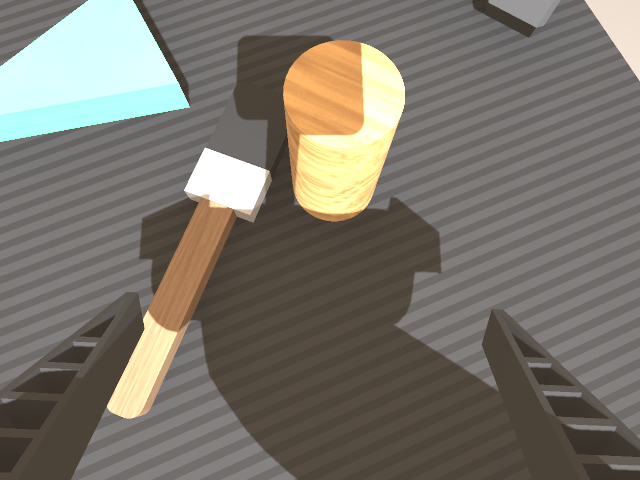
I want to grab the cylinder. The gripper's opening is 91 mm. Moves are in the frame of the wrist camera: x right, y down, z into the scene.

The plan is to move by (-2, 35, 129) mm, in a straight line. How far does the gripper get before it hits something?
About 112 mm

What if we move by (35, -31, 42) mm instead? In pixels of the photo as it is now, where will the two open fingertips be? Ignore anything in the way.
(284, 204) and (542, 216)

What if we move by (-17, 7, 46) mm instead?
(143, 311) and (393, 322)

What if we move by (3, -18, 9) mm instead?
(164, 242) and (486, 258)

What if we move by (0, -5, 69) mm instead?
(205, 272) and (426, 282)
